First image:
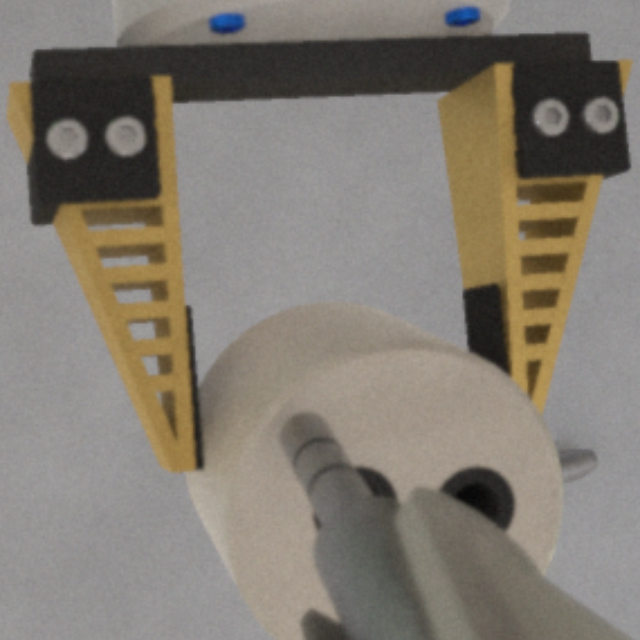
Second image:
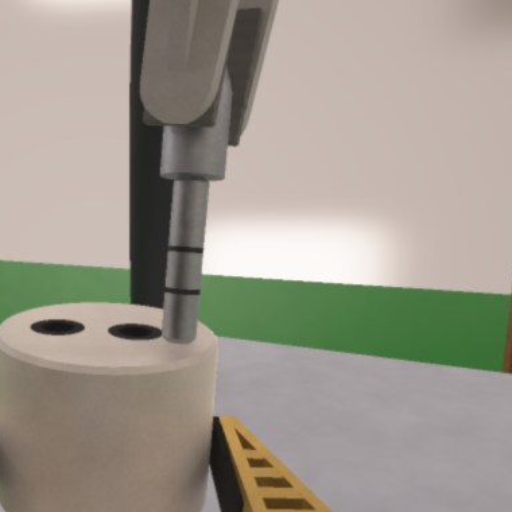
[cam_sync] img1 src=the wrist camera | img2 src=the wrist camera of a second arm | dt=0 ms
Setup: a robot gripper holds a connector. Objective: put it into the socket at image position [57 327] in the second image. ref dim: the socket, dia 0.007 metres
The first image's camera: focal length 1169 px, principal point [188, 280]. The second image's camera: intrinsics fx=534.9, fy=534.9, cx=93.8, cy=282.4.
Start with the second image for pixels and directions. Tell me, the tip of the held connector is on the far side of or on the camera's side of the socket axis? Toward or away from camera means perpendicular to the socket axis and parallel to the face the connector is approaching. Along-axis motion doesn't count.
camera's side
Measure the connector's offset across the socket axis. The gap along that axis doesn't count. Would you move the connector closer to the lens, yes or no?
No
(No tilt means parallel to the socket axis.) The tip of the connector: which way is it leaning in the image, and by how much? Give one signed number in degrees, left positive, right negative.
2°
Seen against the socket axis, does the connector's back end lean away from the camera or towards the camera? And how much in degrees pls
away, 8°
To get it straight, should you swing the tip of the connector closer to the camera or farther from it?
farther
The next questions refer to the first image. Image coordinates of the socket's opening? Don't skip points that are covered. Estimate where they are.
[474, 508]
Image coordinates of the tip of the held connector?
[302, 432]
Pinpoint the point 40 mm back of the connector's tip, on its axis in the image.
[398, 600]
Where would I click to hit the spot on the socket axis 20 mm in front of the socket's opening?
[544, 564]
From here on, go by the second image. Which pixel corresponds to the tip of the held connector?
[178, 341]
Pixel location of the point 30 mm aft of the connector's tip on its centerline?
[192, 177]
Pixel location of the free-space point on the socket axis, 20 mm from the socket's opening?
[58, 231]
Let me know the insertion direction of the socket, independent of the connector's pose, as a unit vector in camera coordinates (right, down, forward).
[-0.03, 0.98, 0.21]
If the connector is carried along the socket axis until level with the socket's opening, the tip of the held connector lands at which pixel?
[177, 350]
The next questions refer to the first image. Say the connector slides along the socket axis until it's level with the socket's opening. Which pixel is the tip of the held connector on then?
[299, 429]
